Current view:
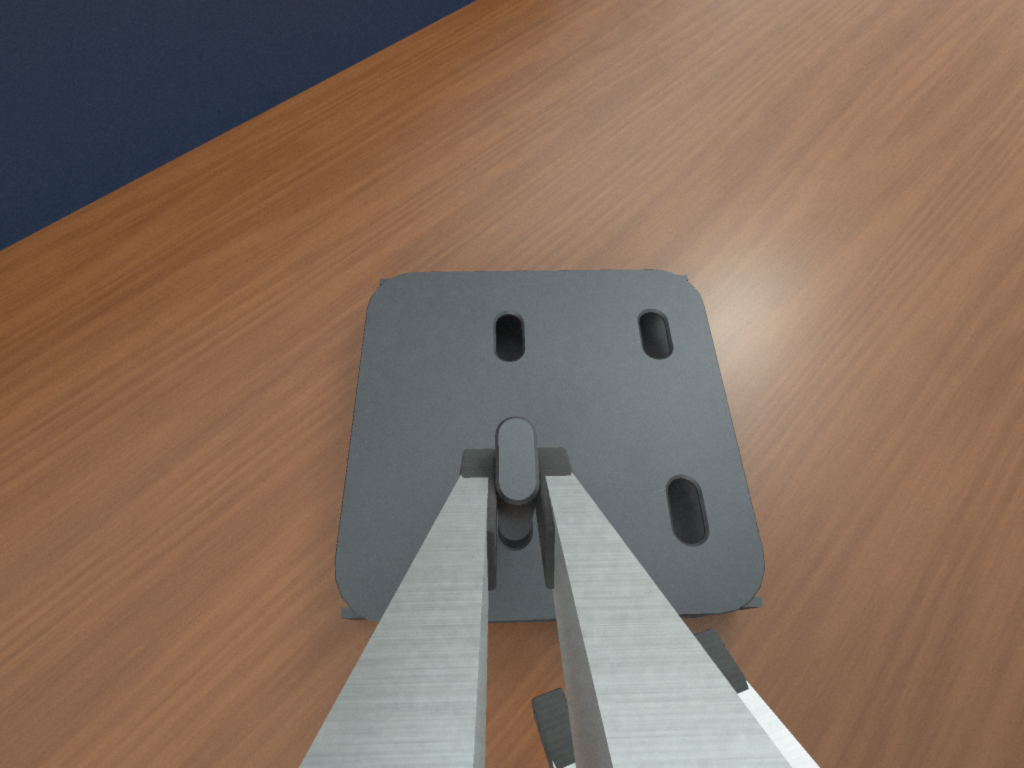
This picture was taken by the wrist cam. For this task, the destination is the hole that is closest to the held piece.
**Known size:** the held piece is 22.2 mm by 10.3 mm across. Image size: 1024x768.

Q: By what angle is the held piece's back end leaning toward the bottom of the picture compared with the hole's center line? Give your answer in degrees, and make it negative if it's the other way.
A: 0
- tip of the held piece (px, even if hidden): [514, 504]
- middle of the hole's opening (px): [513, 513]
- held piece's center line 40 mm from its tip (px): [516, 464]
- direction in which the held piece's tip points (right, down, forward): [-0.01, 0.46, 0.89]

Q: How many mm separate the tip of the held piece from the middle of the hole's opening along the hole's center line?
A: Hard to tell when looking along the axis: roughly 10 to 28 mm. A look from the side would settle it.
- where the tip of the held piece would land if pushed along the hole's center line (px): [513, 513]
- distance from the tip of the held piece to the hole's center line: 0.1 mm
